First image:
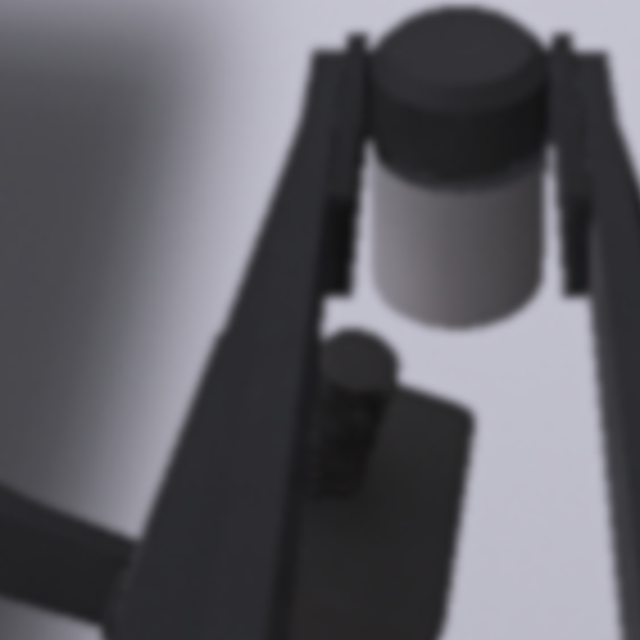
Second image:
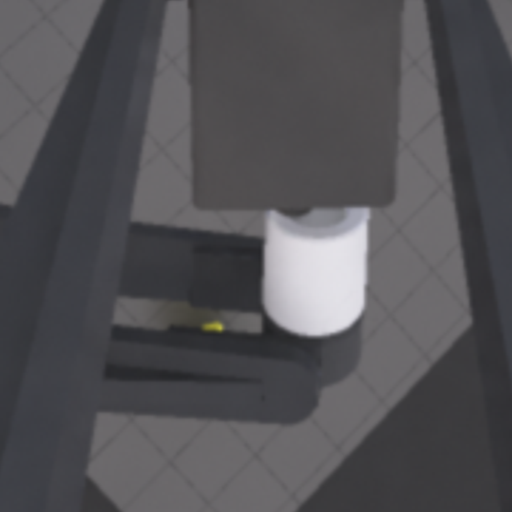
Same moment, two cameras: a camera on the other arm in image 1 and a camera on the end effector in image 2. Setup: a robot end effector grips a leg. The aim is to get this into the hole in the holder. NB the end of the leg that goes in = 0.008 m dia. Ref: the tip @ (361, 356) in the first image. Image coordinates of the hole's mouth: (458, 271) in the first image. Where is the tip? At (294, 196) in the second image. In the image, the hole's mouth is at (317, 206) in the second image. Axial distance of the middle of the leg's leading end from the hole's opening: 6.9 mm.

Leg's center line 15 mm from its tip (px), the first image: (317, 482)
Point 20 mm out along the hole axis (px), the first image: (456, 447)
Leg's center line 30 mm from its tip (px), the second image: (296, 31)
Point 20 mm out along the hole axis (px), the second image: (323, 80)
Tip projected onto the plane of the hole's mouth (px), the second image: (292, 241)
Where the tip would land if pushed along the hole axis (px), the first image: (361, 293)
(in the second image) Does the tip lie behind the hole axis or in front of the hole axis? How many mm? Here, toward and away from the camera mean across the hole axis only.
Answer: In front, 8.5 mm
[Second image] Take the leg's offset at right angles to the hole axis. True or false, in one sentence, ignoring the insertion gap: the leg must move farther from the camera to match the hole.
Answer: True, it must move farther from the camera.
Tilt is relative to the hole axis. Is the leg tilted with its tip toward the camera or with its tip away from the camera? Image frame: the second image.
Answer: It's tilted 16° with its tip away from the camera.
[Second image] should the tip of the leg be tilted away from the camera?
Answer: no
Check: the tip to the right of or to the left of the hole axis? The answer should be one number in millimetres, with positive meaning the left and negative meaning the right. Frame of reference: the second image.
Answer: 3.6
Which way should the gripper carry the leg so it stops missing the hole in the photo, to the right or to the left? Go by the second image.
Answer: It should carry it to the right.
